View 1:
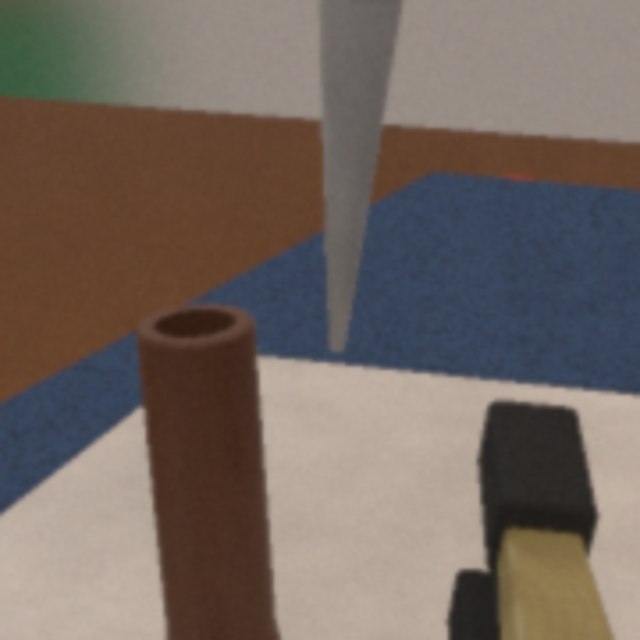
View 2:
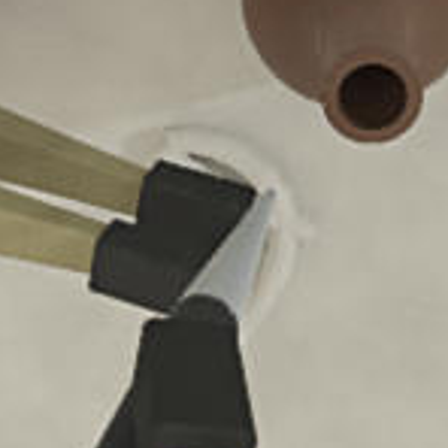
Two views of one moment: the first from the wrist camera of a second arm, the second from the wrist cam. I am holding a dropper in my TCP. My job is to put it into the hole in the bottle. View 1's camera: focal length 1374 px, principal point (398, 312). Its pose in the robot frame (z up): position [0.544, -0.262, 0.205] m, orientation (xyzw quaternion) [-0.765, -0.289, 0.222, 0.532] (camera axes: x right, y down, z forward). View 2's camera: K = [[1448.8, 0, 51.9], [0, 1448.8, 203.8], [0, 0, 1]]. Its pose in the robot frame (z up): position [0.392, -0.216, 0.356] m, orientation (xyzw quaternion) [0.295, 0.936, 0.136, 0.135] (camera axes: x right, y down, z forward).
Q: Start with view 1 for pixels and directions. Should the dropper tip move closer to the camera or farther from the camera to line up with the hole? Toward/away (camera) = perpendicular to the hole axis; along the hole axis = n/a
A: farther

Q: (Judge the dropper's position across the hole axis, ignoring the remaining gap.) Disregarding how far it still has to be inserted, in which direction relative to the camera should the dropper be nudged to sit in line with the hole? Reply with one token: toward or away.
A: away

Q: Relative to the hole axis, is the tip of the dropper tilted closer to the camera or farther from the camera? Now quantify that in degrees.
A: farther, 8.8 degrees

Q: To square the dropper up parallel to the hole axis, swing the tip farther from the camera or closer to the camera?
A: closer

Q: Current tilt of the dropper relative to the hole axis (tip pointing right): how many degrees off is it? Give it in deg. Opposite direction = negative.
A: -5.4

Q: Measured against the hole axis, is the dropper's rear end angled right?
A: yes
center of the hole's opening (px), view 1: (195, 323)
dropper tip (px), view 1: (336, 348)
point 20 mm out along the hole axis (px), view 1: (181, 162)
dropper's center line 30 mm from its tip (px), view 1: (353, 97)
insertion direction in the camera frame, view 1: [0.03, 0.94, 0.34]
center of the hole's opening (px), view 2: (372, 97)
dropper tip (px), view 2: (270, 193)
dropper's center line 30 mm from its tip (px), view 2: (225, 282)
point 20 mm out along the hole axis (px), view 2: (377, 137)
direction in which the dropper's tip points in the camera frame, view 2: [0.33, -0.40, 0.86]
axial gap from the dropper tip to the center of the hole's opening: 0.3 mm
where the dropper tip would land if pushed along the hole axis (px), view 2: (270, 193)
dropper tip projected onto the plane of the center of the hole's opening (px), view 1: (336, 350)

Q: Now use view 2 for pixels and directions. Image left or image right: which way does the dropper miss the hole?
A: Image left

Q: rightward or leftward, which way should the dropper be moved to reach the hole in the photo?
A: rightward

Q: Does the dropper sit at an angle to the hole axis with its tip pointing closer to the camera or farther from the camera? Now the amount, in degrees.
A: closer, 4.3 degrees

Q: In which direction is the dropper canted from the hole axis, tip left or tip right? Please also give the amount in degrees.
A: right, 9.4 degrees

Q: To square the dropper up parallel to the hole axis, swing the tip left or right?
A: left
